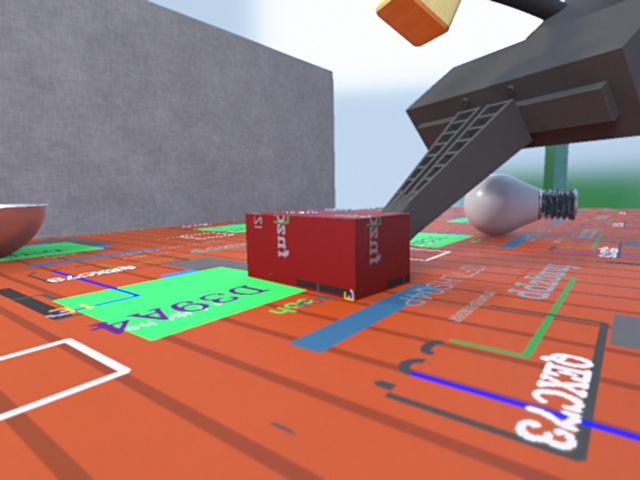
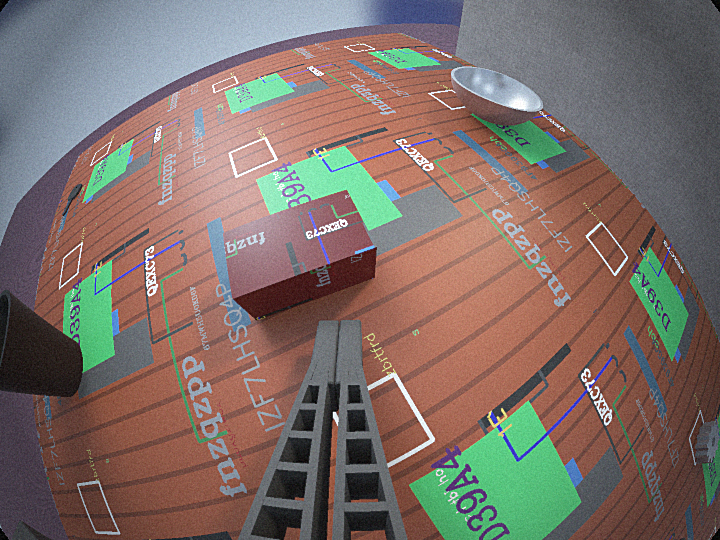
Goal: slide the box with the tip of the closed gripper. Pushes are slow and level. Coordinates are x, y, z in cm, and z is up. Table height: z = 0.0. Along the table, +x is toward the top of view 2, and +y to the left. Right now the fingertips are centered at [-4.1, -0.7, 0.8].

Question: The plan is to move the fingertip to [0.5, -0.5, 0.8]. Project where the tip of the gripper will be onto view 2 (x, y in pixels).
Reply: [340, 251]

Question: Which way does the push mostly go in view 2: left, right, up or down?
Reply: up

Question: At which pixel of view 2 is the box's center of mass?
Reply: [299, 255]

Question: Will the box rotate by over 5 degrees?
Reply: Yes
